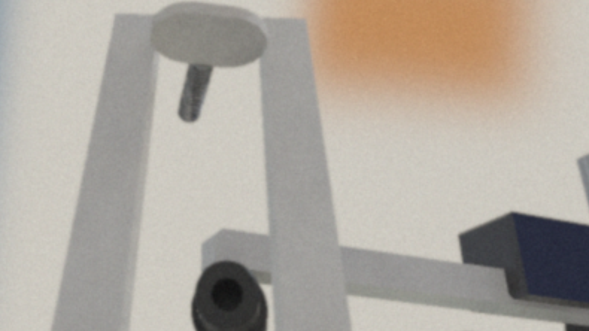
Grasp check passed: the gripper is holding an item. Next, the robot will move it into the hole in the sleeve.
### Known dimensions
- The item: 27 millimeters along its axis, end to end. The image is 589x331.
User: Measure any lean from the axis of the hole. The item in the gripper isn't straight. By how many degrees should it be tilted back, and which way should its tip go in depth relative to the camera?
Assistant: 6°, tip away from the camera

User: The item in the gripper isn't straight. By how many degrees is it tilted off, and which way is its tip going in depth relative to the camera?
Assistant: 6°, tip toward the camera

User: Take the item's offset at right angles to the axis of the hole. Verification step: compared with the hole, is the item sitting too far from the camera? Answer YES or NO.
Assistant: YES

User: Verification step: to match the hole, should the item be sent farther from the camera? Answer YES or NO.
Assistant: NO

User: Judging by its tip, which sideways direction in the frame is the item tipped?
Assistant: Left

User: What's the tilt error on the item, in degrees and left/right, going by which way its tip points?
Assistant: 13° left

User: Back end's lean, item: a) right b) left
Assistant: a

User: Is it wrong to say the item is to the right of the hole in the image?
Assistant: Yes

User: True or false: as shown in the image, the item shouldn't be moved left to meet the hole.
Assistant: True
